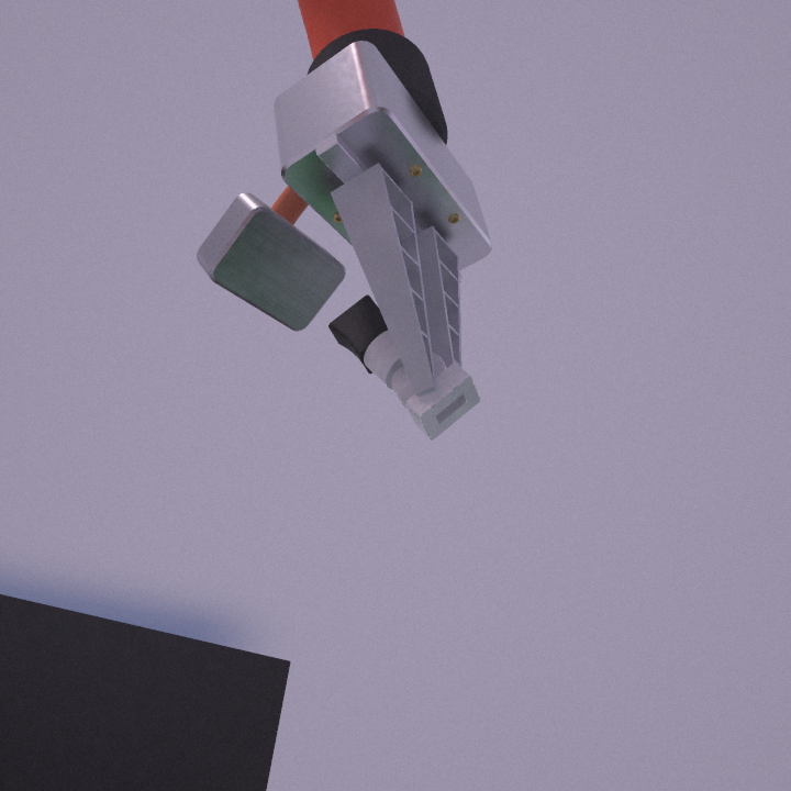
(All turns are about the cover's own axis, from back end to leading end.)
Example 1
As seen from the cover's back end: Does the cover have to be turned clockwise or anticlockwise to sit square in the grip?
clockwise

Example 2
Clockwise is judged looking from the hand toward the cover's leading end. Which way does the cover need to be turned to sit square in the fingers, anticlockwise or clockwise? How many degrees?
clockwise, 16 degrees

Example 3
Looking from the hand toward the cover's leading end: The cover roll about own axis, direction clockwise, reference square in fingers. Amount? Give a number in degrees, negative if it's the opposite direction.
-16

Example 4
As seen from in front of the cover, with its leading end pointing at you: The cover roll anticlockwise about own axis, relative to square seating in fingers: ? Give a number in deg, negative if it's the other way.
-16
